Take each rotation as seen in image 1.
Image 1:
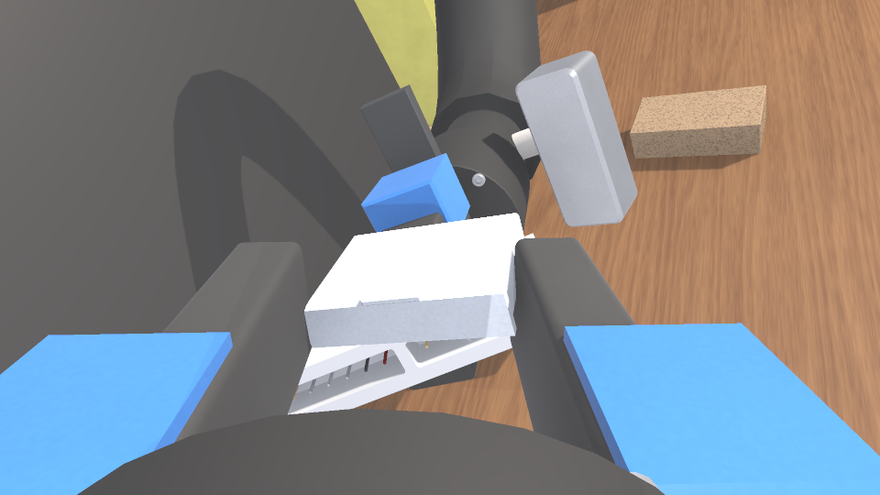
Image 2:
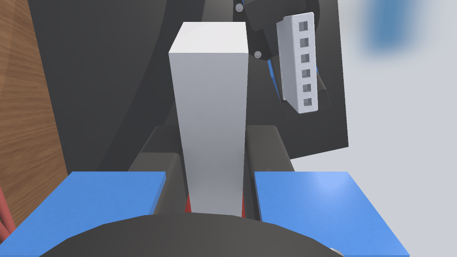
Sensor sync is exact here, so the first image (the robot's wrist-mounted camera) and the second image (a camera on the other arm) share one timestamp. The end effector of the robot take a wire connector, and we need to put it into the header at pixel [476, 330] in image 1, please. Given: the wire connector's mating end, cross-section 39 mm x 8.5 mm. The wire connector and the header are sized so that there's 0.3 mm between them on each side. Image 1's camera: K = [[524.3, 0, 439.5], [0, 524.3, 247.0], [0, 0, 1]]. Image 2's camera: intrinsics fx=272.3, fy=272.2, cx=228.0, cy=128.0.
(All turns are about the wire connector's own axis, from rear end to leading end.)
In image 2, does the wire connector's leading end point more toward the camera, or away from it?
toward
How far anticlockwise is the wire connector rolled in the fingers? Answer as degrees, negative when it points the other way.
16
